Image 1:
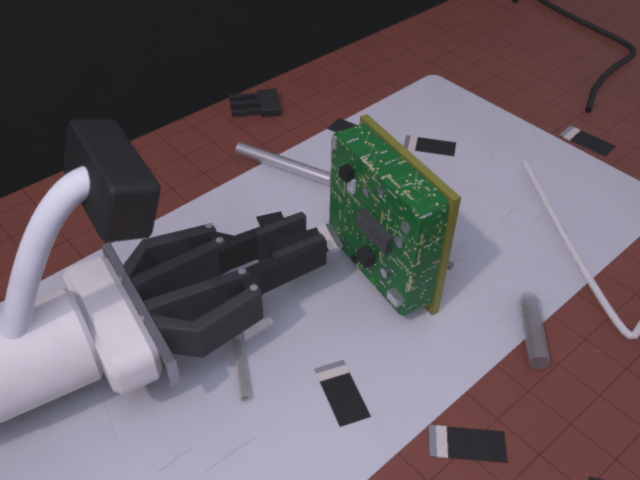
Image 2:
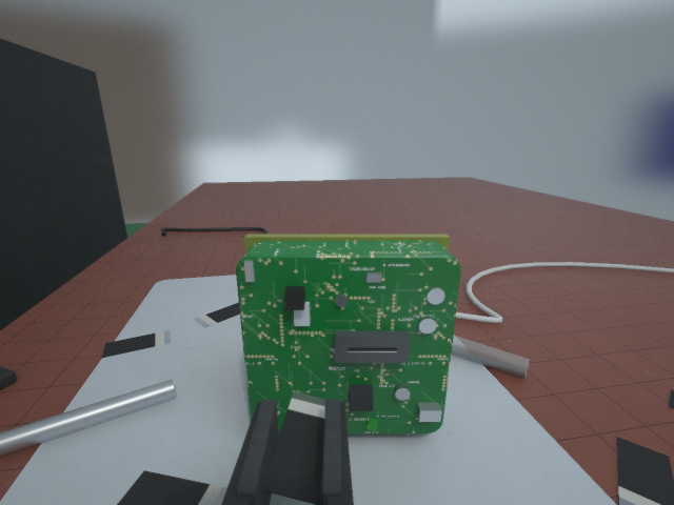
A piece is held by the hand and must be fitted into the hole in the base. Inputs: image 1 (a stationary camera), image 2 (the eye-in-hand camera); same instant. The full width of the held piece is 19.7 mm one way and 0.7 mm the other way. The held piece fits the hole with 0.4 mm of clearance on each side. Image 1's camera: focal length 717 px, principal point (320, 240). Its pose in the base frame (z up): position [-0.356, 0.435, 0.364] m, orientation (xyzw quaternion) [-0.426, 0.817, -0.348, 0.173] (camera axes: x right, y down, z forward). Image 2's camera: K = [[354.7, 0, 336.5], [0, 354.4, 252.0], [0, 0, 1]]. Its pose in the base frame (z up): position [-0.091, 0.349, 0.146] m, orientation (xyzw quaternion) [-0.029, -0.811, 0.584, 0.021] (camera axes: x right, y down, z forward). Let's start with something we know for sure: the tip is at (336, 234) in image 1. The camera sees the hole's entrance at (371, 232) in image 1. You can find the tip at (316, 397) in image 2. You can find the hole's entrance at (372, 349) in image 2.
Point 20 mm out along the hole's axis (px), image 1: (343, 243)
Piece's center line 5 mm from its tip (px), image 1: (329, 236)
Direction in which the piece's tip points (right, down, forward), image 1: [0.91, -0.28, 0.31]
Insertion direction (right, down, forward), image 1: [0.86, -0.35, 0.38]
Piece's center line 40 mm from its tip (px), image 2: (294, 488)
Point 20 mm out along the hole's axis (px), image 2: (377, 380)
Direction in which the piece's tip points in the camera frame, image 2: [0.11, -0.32, 0.94]
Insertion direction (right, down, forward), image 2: [0.00, -0.32, 0.95]
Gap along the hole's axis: 9.7 mm
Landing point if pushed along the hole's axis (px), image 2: (317, 382)
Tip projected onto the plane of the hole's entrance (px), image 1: (349, 229)
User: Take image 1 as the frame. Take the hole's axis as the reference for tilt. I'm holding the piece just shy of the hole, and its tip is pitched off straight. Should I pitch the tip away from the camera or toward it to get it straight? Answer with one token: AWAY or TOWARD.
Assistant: AWAY
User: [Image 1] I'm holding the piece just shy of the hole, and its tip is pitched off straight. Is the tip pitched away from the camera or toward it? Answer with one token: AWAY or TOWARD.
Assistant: TOWARD
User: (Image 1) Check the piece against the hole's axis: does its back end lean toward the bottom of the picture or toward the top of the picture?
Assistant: Up
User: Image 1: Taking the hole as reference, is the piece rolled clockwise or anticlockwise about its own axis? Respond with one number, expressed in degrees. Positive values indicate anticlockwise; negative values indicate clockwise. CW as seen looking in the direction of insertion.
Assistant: -12
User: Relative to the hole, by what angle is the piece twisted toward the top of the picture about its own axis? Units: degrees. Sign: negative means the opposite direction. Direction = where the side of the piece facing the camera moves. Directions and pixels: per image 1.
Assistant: -12
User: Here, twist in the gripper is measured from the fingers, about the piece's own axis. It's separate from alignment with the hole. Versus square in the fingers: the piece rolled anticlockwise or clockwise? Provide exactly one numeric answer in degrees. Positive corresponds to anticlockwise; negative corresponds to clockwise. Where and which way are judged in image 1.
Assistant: -12
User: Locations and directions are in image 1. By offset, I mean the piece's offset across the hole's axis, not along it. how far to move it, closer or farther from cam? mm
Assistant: closer, 27.7 mm
